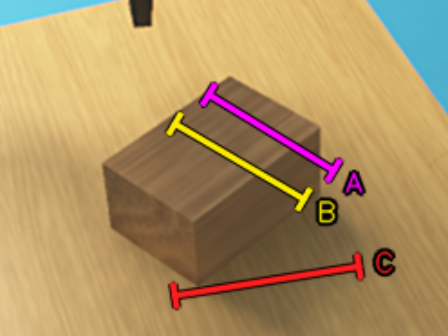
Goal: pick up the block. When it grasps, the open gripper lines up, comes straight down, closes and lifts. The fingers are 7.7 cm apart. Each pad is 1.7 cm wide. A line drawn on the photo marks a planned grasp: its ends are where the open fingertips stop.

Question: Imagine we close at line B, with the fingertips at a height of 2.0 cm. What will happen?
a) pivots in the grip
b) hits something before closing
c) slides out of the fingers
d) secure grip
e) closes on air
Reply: d
